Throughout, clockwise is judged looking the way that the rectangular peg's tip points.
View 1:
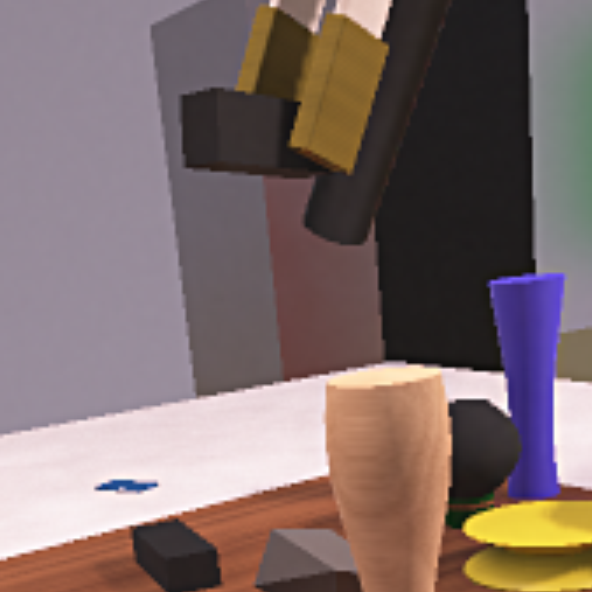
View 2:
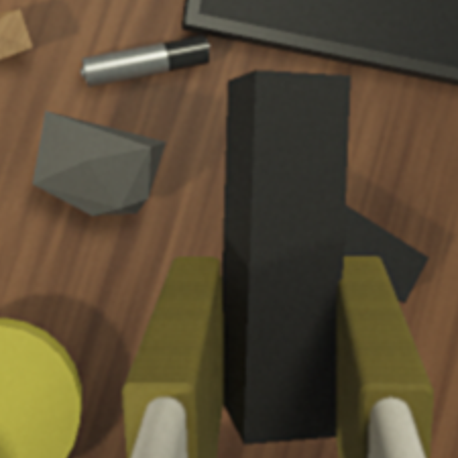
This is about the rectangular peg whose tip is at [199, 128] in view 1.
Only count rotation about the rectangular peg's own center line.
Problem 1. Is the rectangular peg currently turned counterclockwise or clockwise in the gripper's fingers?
clockwise
